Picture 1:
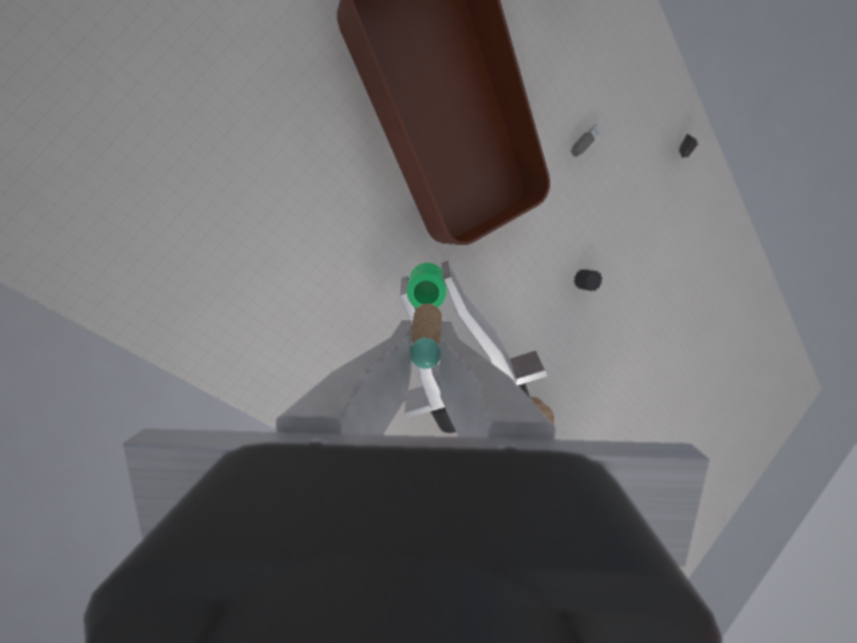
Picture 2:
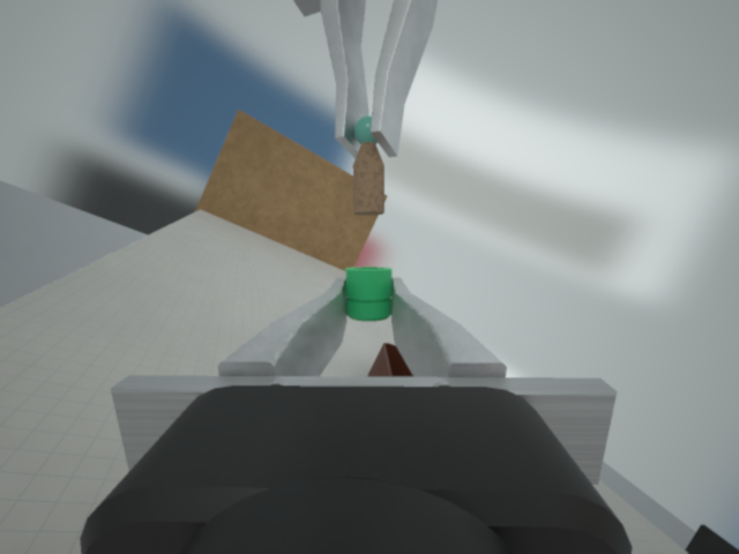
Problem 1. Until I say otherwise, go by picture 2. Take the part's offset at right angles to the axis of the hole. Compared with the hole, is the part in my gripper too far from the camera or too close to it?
It's too close to the camera.
